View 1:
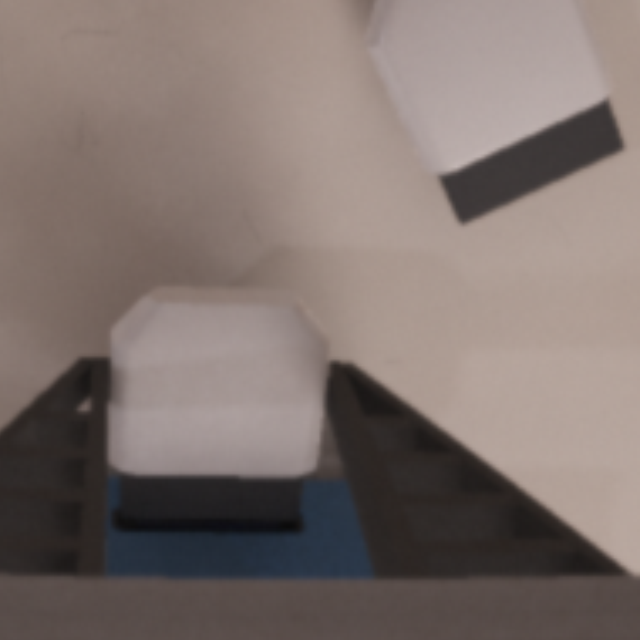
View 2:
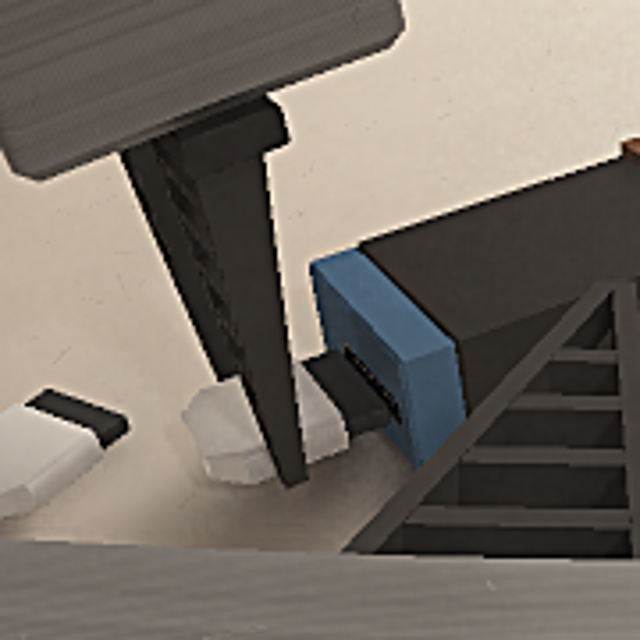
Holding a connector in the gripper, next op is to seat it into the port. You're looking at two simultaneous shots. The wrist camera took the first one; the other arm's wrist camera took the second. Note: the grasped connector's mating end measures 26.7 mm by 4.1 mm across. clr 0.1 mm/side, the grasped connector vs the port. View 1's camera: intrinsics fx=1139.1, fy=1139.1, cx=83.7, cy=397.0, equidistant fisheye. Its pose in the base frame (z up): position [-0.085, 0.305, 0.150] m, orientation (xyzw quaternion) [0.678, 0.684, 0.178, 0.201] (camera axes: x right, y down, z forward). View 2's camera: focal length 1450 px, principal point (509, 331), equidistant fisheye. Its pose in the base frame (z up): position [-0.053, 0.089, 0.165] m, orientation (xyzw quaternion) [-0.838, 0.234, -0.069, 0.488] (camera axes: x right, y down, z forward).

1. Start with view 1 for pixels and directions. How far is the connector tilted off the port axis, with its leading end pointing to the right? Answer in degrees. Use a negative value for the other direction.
0
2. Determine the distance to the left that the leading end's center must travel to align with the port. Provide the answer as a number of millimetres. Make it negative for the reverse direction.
0.1
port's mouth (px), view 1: (208, 520)
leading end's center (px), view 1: (209, 511)
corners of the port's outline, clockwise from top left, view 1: (117, 509), (295, 512), (299, 530), (117, 527)
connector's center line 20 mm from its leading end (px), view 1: (217, 395)
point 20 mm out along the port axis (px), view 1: (216, 405)
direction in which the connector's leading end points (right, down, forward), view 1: [0.00, 0.86, 0.52]
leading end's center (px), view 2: (363, 384)
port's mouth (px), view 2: (371, 381)
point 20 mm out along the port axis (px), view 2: (276, 416)
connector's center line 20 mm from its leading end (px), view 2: (269, 419)
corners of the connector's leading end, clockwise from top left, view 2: (337, 346), (389, 406), (392, 424), (340, 363)
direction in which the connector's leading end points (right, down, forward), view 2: [0.88, -0.33, 0.34]
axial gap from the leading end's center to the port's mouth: 1.5 mm
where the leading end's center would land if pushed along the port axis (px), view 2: (370, 381)
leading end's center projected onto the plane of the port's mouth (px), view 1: (208, 520)
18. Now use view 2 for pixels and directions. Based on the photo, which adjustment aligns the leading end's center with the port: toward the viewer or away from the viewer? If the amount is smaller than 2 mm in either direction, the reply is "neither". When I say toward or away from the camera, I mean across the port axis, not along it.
neither
